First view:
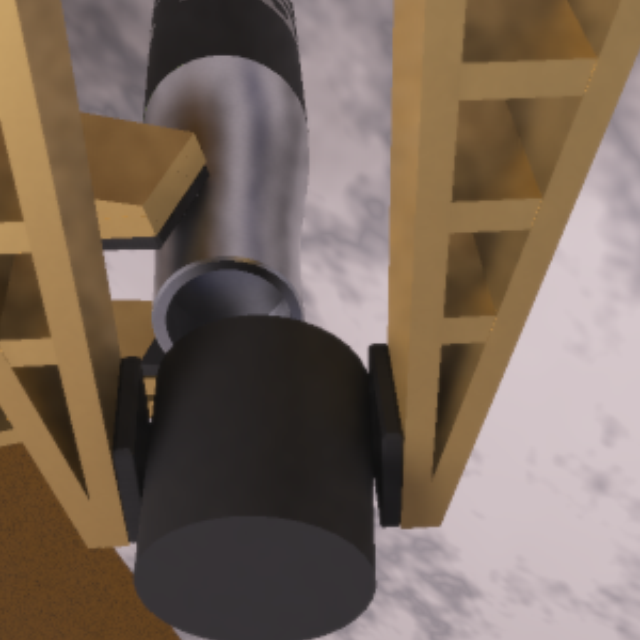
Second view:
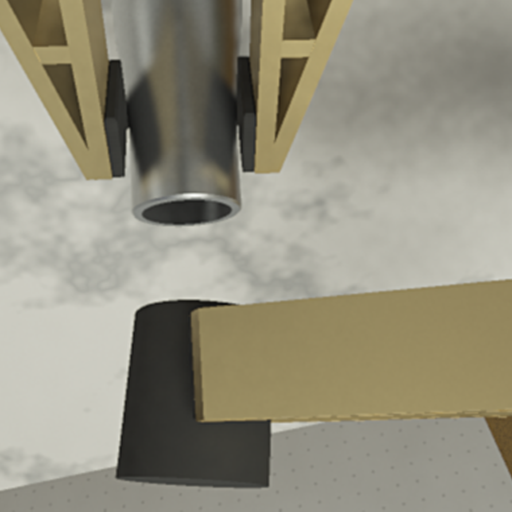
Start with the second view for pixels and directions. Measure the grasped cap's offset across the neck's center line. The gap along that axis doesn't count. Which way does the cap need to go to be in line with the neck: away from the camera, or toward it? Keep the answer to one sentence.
It needs to go toward the camera.
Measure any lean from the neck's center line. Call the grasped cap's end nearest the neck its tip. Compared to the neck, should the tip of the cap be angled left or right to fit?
Left.
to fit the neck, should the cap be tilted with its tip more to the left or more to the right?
left
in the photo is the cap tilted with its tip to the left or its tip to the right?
right
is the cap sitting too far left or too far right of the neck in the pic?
too far right
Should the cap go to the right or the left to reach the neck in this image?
The left
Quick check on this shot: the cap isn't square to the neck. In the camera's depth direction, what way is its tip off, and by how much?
Away from the camera, 6.2°
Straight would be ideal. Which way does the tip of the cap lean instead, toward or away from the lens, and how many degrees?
Away from the lens, 6.2°
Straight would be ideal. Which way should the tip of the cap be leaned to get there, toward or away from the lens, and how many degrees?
Toward the lens, 6.2°
